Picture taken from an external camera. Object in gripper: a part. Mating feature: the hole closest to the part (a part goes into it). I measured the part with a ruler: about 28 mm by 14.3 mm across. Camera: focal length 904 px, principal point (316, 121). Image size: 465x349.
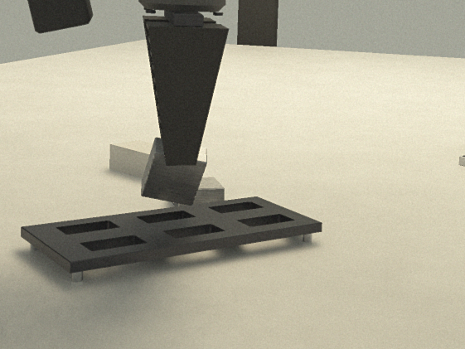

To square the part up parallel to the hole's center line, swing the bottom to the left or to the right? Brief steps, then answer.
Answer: Bottom at (166, 193)
10 mm back along its center line: (171, 179)
If it were straight, that would be at (167, 175)
The difference has a component of 4.5 px to the right
At about 1.9 px/mm, that's 4.5 / 1.9 = 2.4 mm
Its top leans asin(2.4 / 10) = 14° that way, so its bottom points to the left
Final answer: Right
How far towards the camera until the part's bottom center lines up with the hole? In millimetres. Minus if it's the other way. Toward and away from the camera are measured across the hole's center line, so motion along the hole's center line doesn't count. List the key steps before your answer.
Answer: Bottom at (166, 193), hole at (166, 216)
Gap along the axis ≈ 12.1 mm
Pushed straight in, it lands at (166, 215)
Its miss has a component of 1.2 px further from the camera
Scale that way ≈ 0.5 px/mm
Offset = 1.2 / 0.5 = 2.4 mm
Final answer: +2.4
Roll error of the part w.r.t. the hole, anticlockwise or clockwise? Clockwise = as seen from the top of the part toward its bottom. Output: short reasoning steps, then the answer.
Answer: Across its bottom, its midline runs from (142, 188) to (190, 198)
Matched to the hole, that would run from (144, 195) to (188, 191)
So it's rolled about 25° clockwise
Final answer: Clockwise
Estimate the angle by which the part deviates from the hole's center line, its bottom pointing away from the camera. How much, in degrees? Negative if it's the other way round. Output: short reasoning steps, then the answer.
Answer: If it were straight, the part would be seen about 76° from end-on
It's seen about 53° from end-on
Its top leans 76 - 53 = 23° nearer to the camera, so its bottom points further from the camera
Final answer: +23
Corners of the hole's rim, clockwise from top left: (135, 216), (183, 210), (196, 216), (148, 223)
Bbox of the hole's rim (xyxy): [135, 210, 196, 223]
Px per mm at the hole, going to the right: 1.9
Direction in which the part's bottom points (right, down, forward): [-0.34, 0.81, 0.49]
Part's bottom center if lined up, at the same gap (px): (166, 194)
